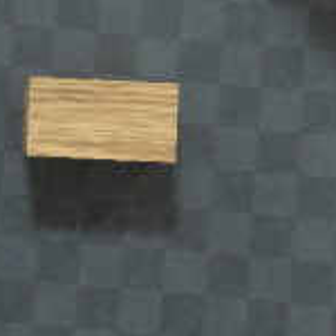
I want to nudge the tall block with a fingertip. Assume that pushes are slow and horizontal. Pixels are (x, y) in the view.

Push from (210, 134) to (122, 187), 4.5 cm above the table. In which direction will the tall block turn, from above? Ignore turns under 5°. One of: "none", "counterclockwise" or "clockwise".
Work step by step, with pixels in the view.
In the view, it goes mostly left.
The center of mass is at (96, 118).
The push's line passes below the center of mass.
Pushing left, below the center of mass, turns it clockwise.
Answer: clockwise
